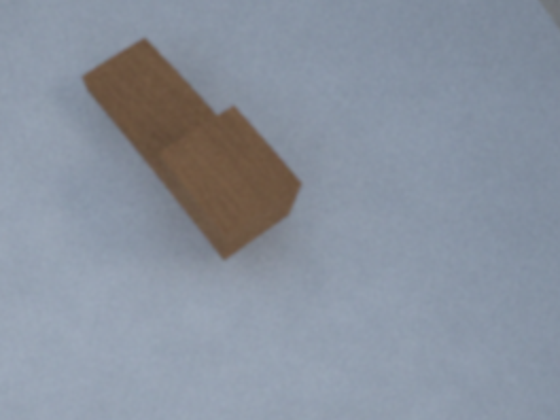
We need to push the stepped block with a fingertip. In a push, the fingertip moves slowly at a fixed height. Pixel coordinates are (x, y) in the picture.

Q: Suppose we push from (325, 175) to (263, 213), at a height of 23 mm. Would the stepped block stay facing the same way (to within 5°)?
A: No
